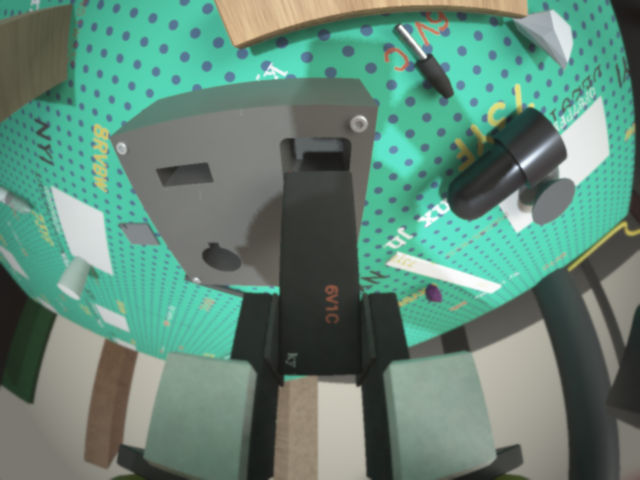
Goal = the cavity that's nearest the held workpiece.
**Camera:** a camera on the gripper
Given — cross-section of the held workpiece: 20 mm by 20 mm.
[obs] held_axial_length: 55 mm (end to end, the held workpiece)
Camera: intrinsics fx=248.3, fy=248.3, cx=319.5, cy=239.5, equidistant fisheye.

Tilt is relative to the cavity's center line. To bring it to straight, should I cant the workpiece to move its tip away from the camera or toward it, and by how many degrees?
Tip away from the camera, 21°

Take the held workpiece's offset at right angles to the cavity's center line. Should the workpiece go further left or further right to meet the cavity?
left

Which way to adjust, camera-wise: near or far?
Near.

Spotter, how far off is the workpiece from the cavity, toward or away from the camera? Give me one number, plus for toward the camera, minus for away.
-4.5 mm
